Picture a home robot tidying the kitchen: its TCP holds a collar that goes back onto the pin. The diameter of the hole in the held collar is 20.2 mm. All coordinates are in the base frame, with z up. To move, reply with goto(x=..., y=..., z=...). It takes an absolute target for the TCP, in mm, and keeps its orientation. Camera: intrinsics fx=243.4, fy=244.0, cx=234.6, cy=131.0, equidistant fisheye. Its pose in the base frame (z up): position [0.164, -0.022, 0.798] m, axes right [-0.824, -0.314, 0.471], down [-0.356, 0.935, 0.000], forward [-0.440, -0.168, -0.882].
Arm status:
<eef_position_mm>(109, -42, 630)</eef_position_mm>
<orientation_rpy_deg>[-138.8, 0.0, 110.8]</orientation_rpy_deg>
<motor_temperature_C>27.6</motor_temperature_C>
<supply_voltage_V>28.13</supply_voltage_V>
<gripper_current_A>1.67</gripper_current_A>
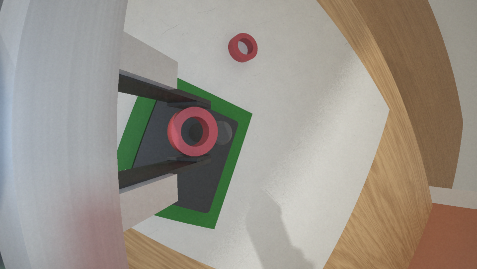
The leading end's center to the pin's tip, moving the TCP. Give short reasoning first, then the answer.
Now at (109, -42, 630)
Move by (-25, -8, -2)
x: 109 - 25 = 84
y: -42 - 8 = -50
z: 630 - 2 = 628
Answer: goto(x=84, y=-50, z=628)
